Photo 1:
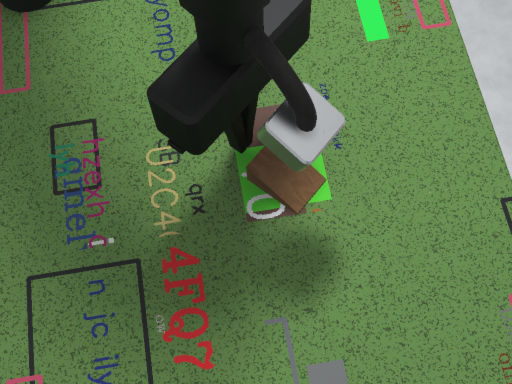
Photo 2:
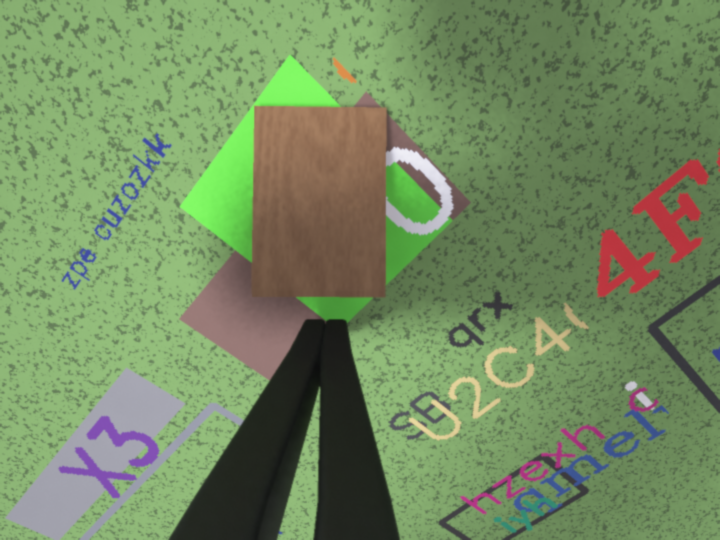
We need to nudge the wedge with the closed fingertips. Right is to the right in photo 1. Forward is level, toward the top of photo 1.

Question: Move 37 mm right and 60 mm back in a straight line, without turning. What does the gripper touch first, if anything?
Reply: The wedge
